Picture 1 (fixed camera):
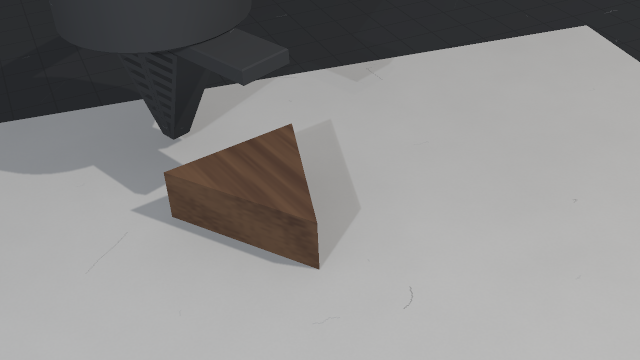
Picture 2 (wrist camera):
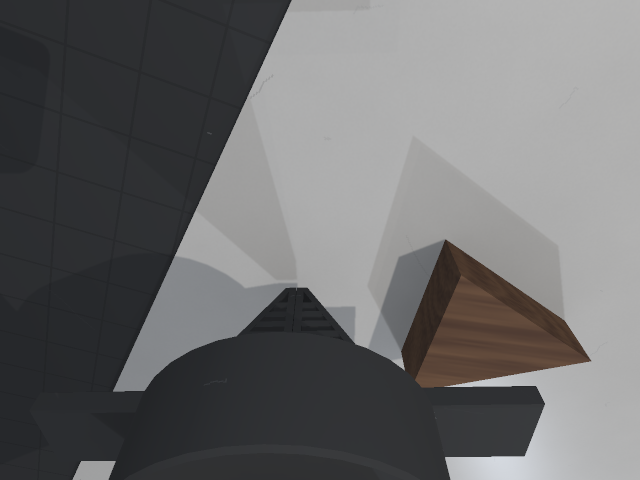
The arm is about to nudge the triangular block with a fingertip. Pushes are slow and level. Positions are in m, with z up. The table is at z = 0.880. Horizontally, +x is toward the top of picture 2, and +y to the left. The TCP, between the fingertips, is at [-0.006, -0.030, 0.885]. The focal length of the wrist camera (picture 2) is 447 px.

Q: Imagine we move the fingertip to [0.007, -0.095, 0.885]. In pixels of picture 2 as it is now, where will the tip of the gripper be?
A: [498, 266]

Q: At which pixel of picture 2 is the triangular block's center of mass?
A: [478, 326]

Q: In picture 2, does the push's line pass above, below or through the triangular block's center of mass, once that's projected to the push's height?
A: Above it

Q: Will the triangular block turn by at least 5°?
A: Yes
